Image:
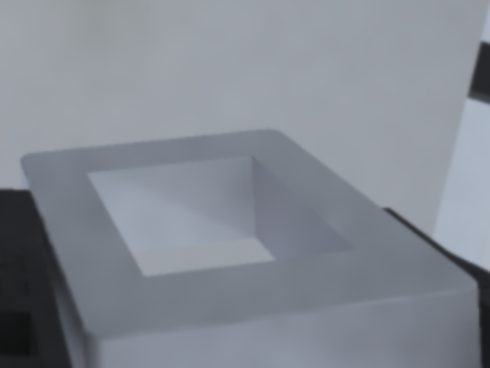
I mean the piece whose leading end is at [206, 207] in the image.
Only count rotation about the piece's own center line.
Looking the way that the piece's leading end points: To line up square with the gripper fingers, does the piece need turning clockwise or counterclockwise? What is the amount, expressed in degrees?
counterclockwise, 6°

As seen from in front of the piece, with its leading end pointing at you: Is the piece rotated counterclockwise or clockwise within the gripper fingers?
counterclockwise

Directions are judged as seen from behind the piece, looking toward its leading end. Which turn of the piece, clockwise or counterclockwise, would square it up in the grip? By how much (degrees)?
counterclockwise, 6°

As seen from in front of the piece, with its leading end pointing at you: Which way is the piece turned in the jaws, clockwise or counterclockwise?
counterclockwise
